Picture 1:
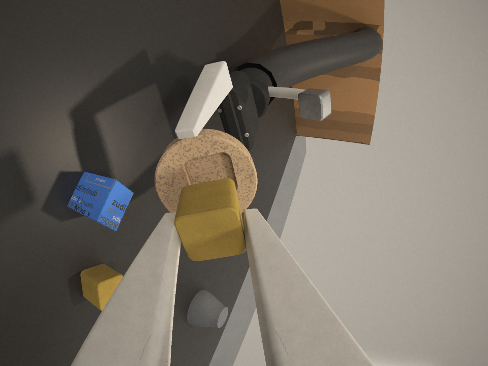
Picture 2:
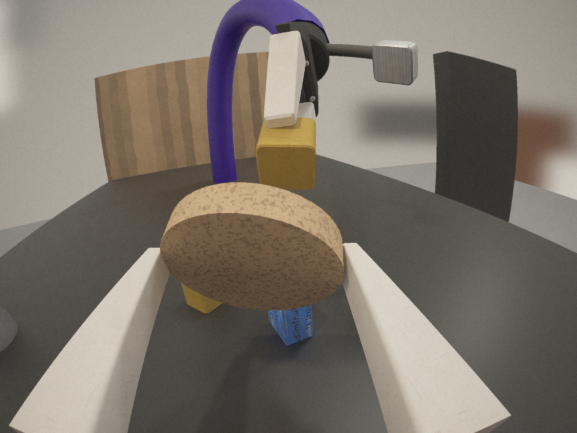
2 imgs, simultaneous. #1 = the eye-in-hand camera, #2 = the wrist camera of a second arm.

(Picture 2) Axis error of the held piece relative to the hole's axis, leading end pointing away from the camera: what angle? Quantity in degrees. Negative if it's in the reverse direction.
0
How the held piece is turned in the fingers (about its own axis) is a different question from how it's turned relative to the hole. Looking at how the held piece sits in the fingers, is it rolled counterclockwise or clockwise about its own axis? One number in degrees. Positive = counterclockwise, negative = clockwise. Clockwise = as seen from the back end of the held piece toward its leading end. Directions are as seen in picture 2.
10
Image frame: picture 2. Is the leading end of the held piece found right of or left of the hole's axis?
Right
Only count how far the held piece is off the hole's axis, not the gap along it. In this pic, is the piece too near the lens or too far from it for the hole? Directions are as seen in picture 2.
Too near
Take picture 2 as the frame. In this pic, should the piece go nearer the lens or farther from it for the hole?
Farther
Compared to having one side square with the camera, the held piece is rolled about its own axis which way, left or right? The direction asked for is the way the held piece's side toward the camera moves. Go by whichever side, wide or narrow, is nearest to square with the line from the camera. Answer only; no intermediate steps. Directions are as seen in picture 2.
Left
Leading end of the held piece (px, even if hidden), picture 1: (212, 203)
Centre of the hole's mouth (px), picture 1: (211, 177)
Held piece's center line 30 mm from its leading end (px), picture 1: (211, 238)
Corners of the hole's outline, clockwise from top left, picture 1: (181, 161), (229, 150), (239, 192), (195, 201)
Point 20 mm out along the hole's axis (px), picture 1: (210, 191)
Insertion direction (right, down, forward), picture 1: [-0.10, -0.49, 0.87]
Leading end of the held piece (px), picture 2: (286, 169)
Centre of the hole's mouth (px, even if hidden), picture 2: (266, 237)
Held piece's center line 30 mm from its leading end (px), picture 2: (289, 138)
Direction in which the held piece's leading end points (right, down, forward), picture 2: [-0.07, 0.75, -0.65]
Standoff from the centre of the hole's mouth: 44 mm
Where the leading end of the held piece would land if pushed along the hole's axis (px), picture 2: (278, 234)
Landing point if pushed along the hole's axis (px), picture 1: (212, 170)
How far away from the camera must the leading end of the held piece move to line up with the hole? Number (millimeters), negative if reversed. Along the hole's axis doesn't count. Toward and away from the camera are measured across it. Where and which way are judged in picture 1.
6
